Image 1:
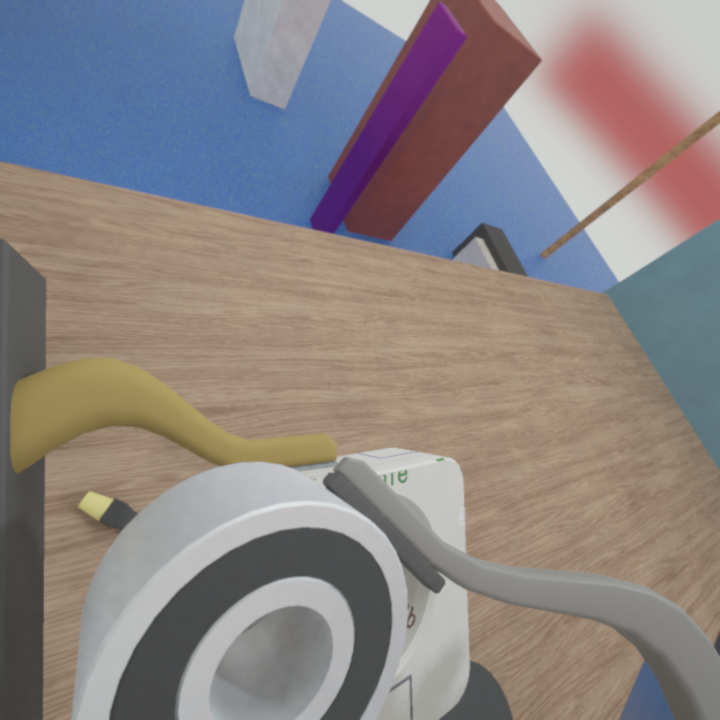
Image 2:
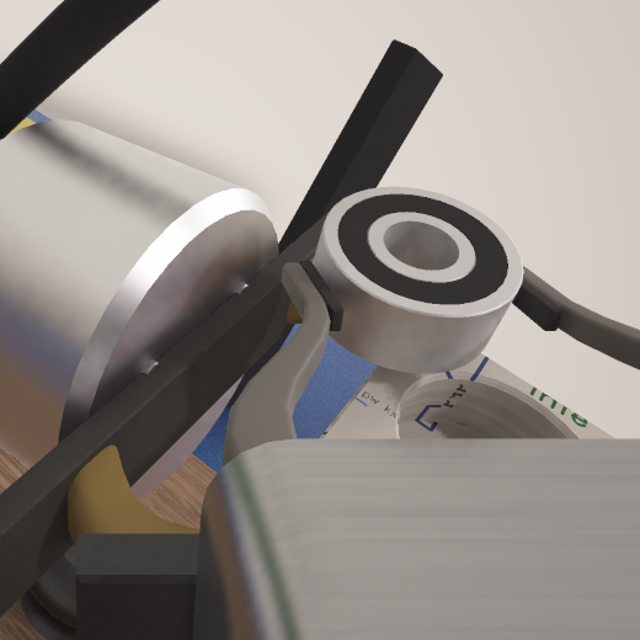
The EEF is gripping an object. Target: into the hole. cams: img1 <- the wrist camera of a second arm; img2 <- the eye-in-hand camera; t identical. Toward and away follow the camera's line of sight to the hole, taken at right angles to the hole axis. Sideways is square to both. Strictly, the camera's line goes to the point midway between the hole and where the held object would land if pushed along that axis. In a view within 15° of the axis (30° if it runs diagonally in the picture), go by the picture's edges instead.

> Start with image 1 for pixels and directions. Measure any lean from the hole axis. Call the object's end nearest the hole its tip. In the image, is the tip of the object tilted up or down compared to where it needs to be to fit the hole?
up

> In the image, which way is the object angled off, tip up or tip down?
Tip up

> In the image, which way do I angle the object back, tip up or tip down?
Tip down

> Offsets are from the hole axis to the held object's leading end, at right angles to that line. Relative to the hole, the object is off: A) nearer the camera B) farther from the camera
A
